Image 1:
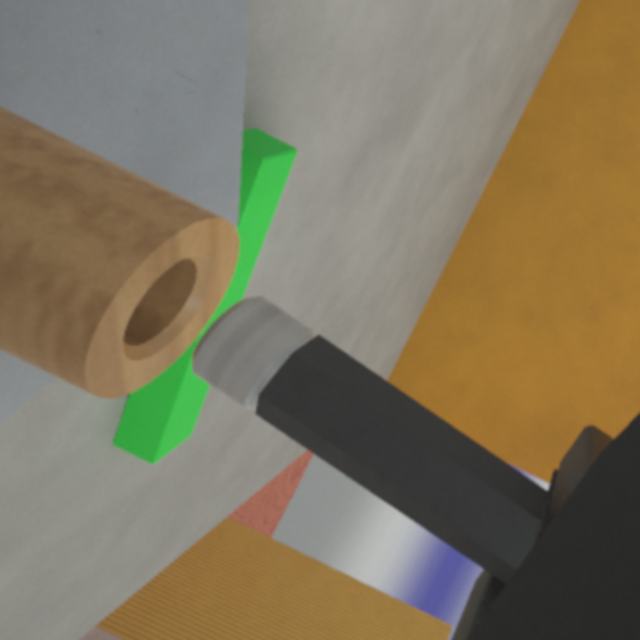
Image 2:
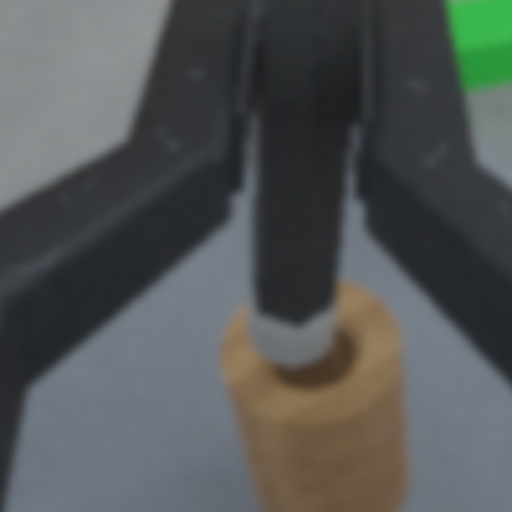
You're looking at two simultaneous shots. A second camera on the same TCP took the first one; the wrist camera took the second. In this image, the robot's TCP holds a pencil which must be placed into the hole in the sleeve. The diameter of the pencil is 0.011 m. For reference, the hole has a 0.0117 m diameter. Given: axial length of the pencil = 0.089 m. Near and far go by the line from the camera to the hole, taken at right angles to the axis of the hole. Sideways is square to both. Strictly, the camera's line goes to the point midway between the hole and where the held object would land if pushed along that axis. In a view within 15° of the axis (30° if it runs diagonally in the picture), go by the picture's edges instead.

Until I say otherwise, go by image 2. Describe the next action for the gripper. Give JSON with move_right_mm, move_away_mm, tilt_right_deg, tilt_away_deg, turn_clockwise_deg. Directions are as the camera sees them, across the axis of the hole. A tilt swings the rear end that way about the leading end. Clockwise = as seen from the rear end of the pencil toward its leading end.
{"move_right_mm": 2.2, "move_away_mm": 2.8, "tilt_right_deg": -8, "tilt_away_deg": 2, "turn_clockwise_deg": 0}
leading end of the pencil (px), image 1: (223, 329)
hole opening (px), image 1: (170, 306)
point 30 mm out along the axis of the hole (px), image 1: (395, 417)
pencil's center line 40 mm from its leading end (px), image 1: (507, 523)
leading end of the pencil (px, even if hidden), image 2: (290, 333)
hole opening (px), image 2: (310, 348)
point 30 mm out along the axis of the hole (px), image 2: (286, 201)
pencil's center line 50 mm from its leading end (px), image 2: (308, 41)
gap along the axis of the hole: 8 mm
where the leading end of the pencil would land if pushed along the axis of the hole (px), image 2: (296, 368)
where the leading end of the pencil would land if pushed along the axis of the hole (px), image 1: (159, 298)
